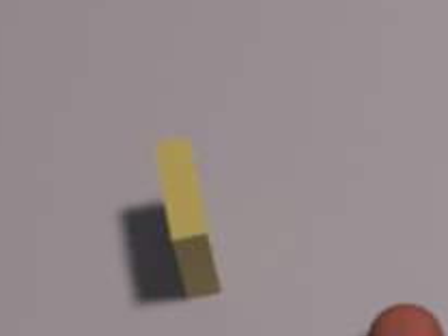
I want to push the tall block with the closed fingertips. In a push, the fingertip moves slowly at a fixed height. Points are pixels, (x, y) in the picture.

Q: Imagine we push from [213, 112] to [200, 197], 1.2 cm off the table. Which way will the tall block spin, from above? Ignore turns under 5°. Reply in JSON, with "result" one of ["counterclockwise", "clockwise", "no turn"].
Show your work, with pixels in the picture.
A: In the picture, it goes mostly down.
The center of mass is at [188, 219]. Projected to the push's height, it's at [193, 238].
The push's line passes through the center of mass.
Pushing down, through the center of mass, slides it with almost no turn.
Answer: {"result": "no turn"}
